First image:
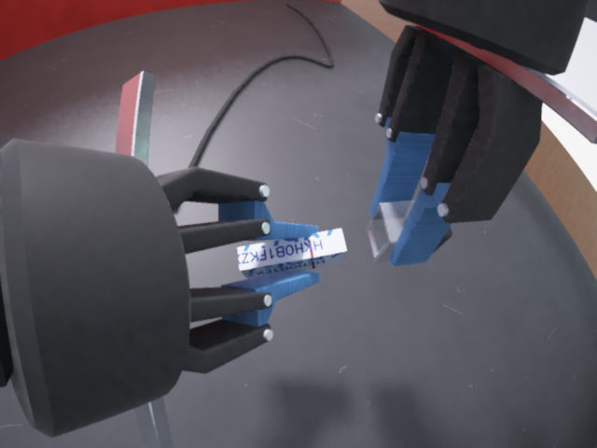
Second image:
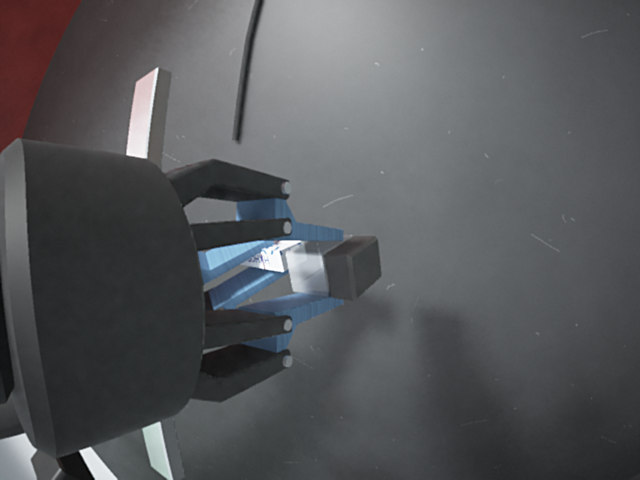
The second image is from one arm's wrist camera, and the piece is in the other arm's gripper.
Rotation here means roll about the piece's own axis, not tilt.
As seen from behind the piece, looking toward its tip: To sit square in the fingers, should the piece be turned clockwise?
Yes
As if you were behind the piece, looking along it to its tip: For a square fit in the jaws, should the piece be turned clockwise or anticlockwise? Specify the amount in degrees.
Clockwise, 24°
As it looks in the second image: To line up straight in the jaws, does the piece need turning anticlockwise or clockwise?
Anticlockwise
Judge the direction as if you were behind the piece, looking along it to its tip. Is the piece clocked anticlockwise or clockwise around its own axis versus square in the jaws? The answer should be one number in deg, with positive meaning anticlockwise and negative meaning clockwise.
24
